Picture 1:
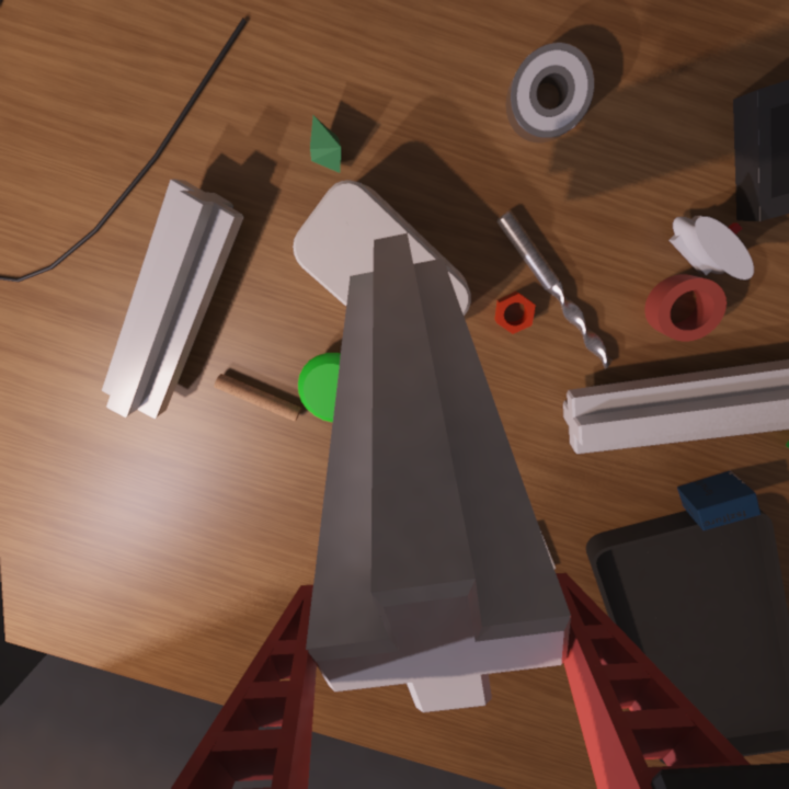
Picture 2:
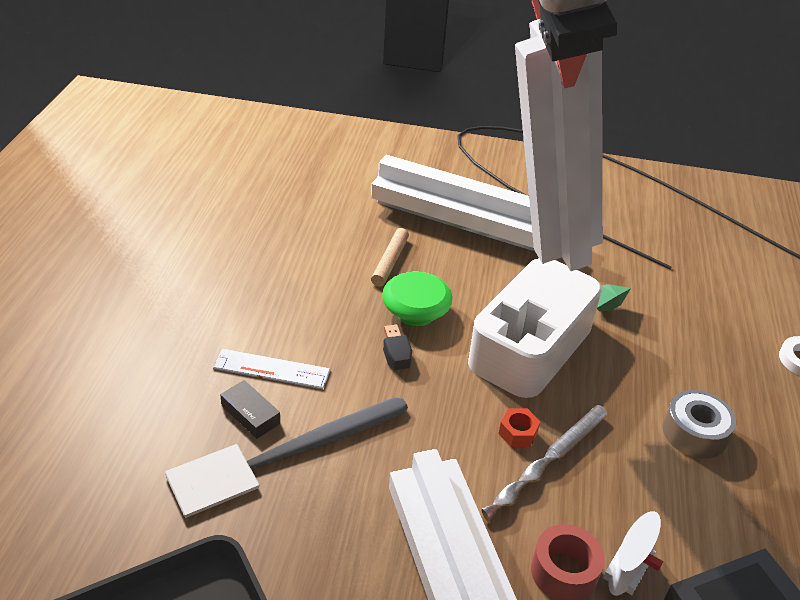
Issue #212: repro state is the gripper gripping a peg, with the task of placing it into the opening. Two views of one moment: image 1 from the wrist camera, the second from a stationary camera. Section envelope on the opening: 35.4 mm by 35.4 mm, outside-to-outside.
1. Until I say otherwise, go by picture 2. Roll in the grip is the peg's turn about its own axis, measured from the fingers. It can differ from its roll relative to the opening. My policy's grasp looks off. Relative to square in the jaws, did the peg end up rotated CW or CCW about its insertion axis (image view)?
CCW
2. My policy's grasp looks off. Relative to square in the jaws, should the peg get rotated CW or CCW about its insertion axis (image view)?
CW
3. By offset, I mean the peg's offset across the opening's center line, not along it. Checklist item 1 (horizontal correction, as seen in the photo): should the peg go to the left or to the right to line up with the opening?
Left
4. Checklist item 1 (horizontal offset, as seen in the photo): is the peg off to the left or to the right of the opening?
Right
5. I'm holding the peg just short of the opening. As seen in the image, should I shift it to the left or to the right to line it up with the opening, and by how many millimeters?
To the left, 15 mm
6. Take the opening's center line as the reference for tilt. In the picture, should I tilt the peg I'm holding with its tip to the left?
Yes
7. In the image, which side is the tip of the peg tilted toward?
Right
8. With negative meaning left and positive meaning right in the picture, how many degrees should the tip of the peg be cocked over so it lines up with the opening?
-11°
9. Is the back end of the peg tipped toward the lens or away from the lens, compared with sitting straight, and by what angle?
Toward the lens, 12°
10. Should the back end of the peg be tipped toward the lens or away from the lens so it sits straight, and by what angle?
Away from the lens, 12°
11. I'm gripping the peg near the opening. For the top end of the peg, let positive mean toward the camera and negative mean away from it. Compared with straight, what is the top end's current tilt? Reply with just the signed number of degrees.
12
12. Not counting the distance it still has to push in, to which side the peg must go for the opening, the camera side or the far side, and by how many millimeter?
To the camera side, 8 mm.
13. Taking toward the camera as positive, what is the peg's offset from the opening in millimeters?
-8 mm
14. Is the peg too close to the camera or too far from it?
Too far
